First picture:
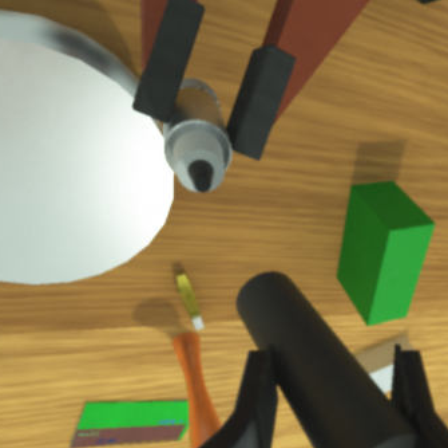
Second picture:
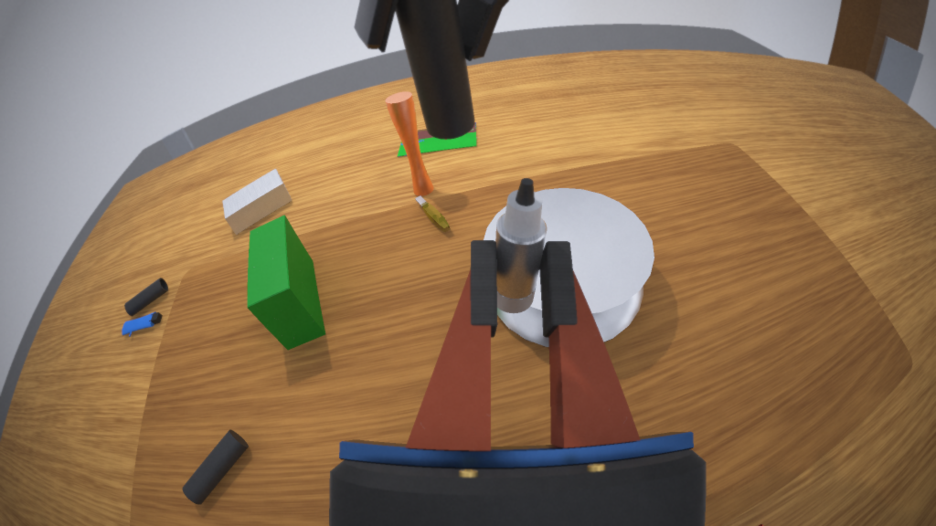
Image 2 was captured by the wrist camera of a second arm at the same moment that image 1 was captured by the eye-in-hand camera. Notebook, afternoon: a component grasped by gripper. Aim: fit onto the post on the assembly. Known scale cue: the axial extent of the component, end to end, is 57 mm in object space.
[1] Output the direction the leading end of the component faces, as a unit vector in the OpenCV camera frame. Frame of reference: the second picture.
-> [0.12, 0.50, 0.86]

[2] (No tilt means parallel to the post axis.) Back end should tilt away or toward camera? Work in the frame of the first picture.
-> away

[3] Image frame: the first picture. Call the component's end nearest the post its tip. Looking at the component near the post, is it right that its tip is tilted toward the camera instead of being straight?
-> No

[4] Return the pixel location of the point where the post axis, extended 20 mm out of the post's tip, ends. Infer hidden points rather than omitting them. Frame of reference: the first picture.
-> (209, 230)

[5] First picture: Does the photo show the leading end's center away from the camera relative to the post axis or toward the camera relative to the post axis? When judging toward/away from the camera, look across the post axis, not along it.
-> Away

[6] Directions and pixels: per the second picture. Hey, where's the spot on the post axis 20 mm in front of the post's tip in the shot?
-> (533, 124)

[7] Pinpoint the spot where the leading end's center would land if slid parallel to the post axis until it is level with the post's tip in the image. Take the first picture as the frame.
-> (260, 278)

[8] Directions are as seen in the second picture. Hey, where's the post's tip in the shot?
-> (527, 181)

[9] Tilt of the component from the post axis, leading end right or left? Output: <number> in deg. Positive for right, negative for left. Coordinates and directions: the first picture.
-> -11

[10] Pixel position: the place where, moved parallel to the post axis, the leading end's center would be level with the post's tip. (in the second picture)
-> (451, 145)

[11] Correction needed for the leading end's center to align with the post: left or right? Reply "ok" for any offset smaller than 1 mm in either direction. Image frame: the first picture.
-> Left

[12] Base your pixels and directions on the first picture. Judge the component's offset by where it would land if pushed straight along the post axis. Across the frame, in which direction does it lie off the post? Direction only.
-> right

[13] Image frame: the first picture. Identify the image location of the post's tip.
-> (202, 185)

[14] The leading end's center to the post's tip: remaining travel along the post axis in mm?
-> 8.7 mm

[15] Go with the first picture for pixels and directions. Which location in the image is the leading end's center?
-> (266, 298)

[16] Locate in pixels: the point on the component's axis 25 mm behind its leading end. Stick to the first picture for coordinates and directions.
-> (305, 355)

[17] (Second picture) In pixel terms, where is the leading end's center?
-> (450, 124)
